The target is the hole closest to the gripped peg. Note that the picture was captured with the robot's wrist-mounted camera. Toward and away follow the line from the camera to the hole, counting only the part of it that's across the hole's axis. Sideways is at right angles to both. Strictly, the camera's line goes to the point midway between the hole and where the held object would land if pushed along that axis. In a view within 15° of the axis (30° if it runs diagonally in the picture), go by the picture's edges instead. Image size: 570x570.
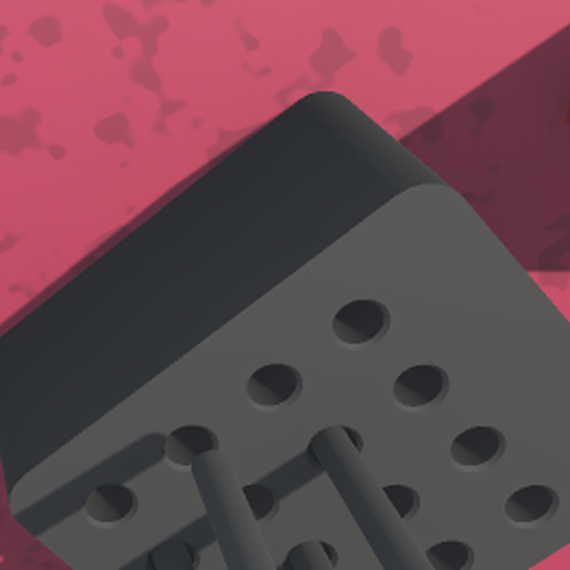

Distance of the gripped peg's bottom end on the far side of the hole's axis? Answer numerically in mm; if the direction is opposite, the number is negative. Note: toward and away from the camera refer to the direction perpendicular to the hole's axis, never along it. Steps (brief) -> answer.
Tip at (210, 466), hole at (189, 448)
Gap along the axis ≈ 7.3 mm
Pushed straight in, it lands at (191, 423)
Its miss has a component of 23.0 px nearer to the camera
Scale that way ≈ 6.59 px/mm
Offset = 23.0 / 6.59 = 3.5 mm
Answer: -3.5
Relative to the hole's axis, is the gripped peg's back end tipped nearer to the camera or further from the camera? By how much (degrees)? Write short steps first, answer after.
Tip at (210, 466)
10 mm back along its center line: (238, 534)
If it were straight, that would be at (241, 534)
The difference has a component of 1.2 px nearer to the camera
At about 7.3 px/mm, that's 1.2 / 7.3 = 0.2 mm
Its back end leans asin(0.2 / 10) = 1° that way, so its tip points further from the camera
Answer: Nearer, 1°
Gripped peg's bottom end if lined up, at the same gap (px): (209, 492)
